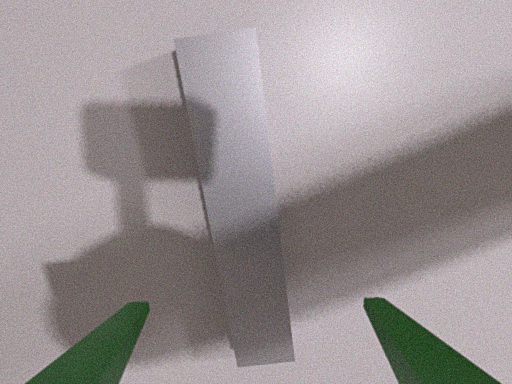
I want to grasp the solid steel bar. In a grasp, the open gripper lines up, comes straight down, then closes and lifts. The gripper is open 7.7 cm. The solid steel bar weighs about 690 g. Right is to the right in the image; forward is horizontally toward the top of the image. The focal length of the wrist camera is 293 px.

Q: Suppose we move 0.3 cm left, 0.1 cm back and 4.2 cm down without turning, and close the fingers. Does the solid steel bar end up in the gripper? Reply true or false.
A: true
